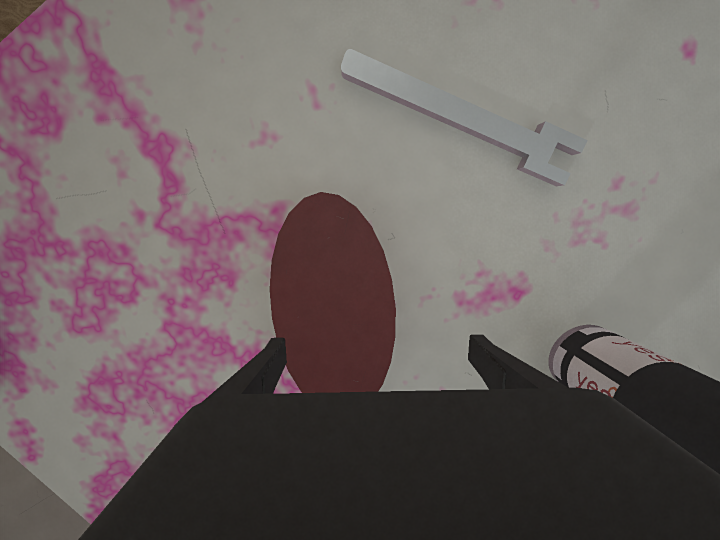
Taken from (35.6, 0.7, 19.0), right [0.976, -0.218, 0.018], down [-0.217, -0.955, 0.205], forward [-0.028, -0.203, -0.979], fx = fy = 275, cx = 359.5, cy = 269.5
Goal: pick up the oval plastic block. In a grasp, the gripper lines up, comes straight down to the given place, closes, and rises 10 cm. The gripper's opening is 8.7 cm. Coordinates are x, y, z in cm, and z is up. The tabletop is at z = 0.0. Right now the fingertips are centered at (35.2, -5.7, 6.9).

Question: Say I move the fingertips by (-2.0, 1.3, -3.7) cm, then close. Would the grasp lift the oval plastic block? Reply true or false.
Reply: true

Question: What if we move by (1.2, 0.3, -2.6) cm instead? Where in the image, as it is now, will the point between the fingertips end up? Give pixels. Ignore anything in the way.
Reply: (393, 317)

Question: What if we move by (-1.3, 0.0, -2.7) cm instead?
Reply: (351, 331)

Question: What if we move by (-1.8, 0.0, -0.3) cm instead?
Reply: (340, 354)
